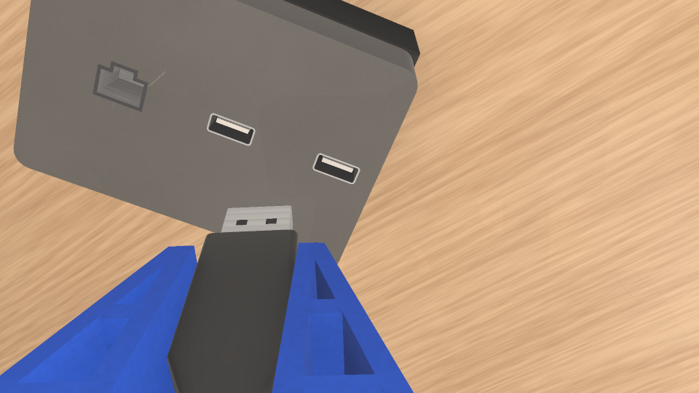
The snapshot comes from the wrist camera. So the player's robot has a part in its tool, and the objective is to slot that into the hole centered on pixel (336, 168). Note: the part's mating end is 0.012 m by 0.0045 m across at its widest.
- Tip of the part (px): (260, 216)
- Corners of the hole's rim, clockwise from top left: (319, 154), (359, 169), (352, 183), (313, 168)
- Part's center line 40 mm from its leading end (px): (232, 375)
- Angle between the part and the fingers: 2°
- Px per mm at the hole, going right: 3.4
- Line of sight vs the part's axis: 31°
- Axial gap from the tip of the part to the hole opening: 59.3 mm
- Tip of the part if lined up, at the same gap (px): (316, 288)
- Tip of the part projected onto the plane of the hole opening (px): (299, 114)

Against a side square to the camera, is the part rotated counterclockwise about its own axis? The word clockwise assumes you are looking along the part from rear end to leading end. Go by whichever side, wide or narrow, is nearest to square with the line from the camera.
Yes

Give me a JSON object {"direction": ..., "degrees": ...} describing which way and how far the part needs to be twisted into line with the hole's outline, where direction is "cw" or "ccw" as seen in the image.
{"direction": "cw", "degrees": 23}

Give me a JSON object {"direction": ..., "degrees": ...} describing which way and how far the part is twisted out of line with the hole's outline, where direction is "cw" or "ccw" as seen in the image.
{"direction": "ccw", "degrees": 23}

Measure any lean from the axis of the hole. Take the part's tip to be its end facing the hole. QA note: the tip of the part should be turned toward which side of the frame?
Right

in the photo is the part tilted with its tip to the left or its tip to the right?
left

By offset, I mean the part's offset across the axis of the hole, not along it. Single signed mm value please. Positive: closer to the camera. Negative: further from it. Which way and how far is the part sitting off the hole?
13.3

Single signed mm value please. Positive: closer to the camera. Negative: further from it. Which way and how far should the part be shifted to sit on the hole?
-13.3
